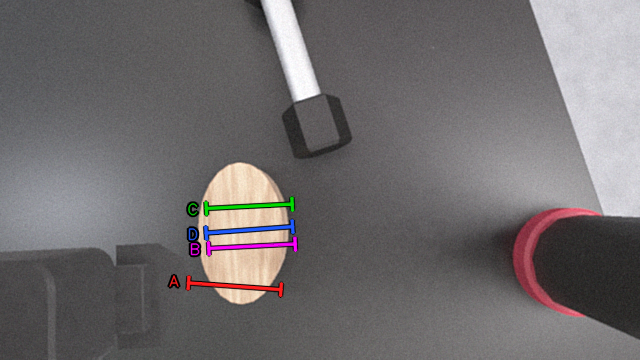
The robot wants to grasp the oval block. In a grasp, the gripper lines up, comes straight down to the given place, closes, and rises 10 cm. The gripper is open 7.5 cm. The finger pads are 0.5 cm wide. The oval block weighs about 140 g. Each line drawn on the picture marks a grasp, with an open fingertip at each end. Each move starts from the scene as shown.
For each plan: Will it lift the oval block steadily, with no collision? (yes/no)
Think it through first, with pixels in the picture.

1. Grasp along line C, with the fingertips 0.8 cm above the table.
Open fingertips: [206, 208] and [292, 204]
Way in: clear.
The fingers overlap it by 3.5 cm from their tips.
Width at the pads: 6.4 cm
Once gripped, the pads press on it about 5° from head-on.
Weight: about 140 g
Center of mass: [246, 230], 2.0 cm horizontally from the middle of where it's gripped
The pads can hold that.
Answer: yes

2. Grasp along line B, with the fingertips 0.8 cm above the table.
Open fingertips: [208, 248] and [295, 243]
Way in: clear.
The fingers overlap it by 3.5 cm from their tips.
Width at the pads: 6.5 cm
Once gripped, the pads press on it about 5° from head-on.
Weight: about 140 g
Center of mass: [246, 230], 1.5 cm horizontally from the middle of where it's gripped
The pads can hold that.
Answer: yes

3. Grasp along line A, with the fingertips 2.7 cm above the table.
Open fingertips: [188, 282] and [280, 289]
Way in: clear.
The fingers overlap it by 1.6 cm from their tips.
They meet a corner or a slope.
That's too steep for friction to hold.
Answer: no
